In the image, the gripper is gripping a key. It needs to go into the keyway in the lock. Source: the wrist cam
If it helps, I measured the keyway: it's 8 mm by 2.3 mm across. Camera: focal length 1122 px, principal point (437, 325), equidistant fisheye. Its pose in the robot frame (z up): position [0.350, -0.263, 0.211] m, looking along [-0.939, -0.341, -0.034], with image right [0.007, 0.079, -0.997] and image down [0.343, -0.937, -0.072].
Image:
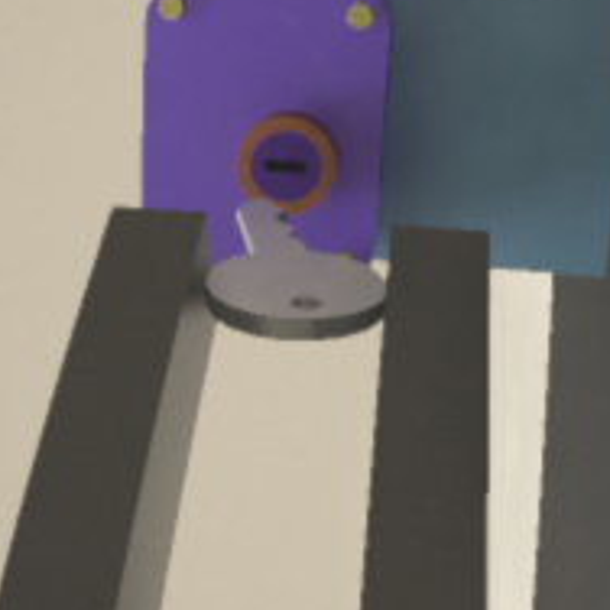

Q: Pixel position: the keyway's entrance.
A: (285, 166)

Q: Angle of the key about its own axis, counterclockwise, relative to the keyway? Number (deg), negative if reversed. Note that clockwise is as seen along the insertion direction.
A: 0

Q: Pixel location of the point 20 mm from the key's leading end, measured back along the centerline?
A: (278, 250)

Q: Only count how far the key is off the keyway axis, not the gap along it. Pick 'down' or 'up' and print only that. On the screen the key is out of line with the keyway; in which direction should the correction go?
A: down

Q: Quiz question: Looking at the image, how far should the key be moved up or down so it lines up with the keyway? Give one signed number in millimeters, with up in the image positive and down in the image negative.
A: -1.1 mm

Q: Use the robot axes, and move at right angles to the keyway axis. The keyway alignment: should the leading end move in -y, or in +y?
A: -y

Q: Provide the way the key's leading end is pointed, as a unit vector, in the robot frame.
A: [-0.96, 0.06, 0.27]

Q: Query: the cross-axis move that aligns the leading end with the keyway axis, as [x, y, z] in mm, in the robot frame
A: [0.0, -1.1, 0.2]

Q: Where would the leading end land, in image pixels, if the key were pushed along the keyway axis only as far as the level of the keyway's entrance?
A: (287, 160)

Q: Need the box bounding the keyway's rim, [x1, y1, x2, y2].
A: [263, 159, 307, 174]

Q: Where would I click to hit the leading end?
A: (259, 206)

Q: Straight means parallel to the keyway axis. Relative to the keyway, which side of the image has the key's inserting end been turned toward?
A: Left

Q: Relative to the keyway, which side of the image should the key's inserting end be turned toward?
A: Right

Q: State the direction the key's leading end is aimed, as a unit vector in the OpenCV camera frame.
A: [-0.27, -0.41, 0.87]

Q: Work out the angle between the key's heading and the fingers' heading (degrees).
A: 30°

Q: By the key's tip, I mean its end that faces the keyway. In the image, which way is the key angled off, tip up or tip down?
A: Tip up

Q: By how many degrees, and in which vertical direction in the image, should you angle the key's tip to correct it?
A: 5° down

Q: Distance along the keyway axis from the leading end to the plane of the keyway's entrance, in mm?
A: Unclear from nearly end-on: probably 22 to 44 mm. A side view would settle it.

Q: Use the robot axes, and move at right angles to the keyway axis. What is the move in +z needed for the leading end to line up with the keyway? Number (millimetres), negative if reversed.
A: 0.2
